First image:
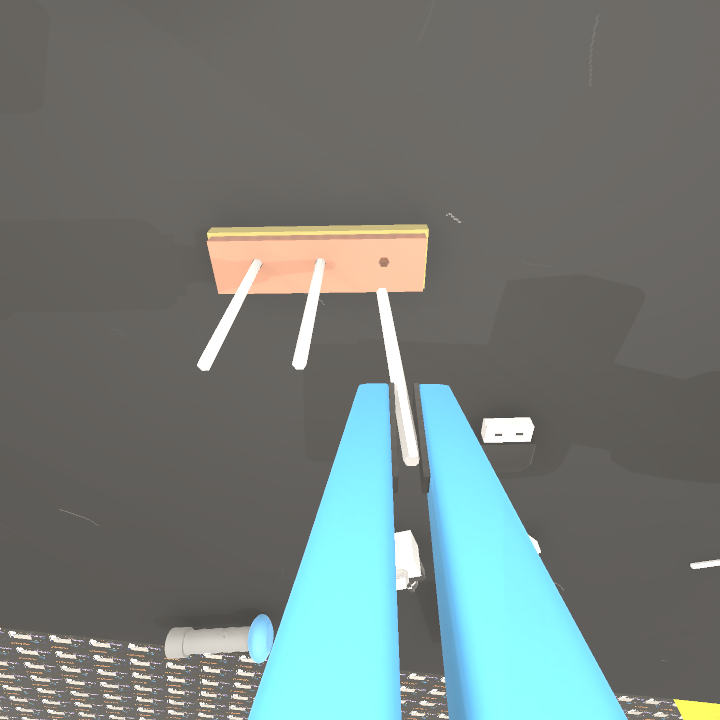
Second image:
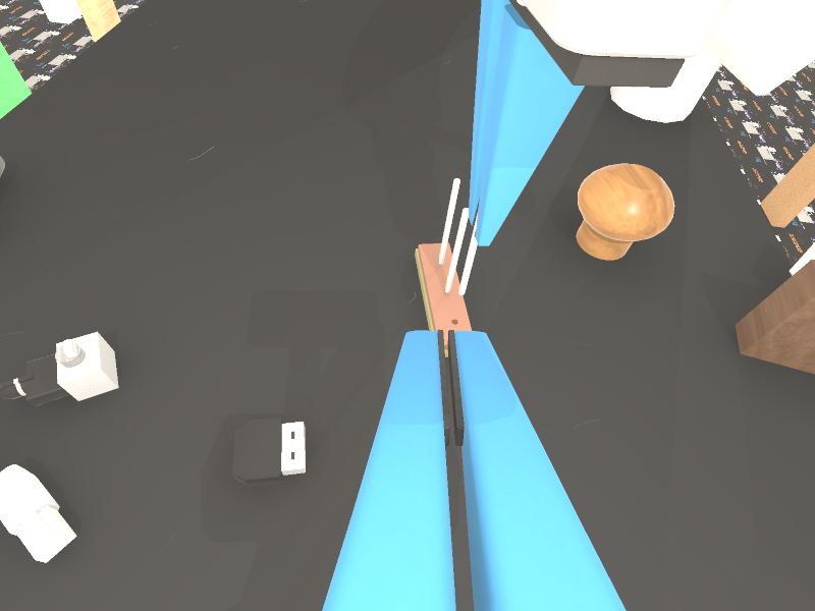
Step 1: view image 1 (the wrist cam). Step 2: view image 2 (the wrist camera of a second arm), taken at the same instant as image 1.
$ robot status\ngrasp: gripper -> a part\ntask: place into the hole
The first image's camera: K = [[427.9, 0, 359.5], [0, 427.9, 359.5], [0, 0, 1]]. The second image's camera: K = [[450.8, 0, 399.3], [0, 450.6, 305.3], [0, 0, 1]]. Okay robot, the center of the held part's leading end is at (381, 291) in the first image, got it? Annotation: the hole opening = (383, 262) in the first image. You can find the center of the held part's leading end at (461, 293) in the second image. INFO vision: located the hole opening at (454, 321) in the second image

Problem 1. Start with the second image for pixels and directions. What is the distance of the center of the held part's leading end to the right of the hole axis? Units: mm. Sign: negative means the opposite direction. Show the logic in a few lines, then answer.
Tip at (461, 293), hole at (454, 321)
Gap along the axis ≈ 21.8 mm
Pushed straight in, it lands at (454, 319)
Its miss has a component of 1.2 px to the left
Scale that way ≈ 1.95 px/mm
Offset = 1.2 / 1.95 = 0.6 mm
Answer: -0.6

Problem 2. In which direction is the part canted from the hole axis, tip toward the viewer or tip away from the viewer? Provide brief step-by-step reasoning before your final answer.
If it were straight, the part would be seen about 40° from end-on
It's seen about 37° from end-on
Its rear end leans 40 - 37 = 3° toward the viewer, so its tip points away from the viewer
Answer: Away

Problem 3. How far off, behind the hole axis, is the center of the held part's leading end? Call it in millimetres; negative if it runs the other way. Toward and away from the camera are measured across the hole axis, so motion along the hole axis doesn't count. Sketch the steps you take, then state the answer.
The second image: tip at (461, 293), hole at (454, 321)
The first image: tip at (381, 291), hole at (383, 262)
Let g be the gap along the axis, d the offset away from the second image's camera, and s the offset to the right in the second image
s ≈ -0.6 mm
In the second image it looks 14.0 mm out along the axis: 0.59 g + 0.81 d = 14.0
In the first image it looks 8.1 mm out along the axis: 0.38 g - 0.47 d - 0.8 s = 8.1
Solving: g = 21.8 mm, d = 1.4 mm
Answer: 1.4

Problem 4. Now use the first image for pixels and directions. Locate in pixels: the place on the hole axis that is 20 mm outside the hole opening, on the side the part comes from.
(386, 288)

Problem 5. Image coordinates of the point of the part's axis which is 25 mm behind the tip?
(390, 342)

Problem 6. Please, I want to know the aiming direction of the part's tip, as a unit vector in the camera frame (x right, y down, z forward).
[-0.04, -0.60, 0.80]

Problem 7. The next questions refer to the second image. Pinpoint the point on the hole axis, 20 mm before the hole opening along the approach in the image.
(461, 298)

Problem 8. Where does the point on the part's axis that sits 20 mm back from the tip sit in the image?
(468, 267)

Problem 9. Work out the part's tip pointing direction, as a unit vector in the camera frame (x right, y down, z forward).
[-0.03, 0.56, 0.83]

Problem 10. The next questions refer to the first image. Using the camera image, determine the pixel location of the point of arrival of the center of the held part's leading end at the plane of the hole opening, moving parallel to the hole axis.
(379, 262)

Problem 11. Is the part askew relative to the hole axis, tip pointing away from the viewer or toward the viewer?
Toward

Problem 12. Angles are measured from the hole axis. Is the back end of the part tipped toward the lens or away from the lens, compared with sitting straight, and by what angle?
Away from the lens, 2°

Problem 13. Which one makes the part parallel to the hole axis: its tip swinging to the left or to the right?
Right

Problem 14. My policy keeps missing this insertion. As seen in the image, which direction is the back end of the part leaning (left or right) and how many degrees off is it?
Right, 3 degrees
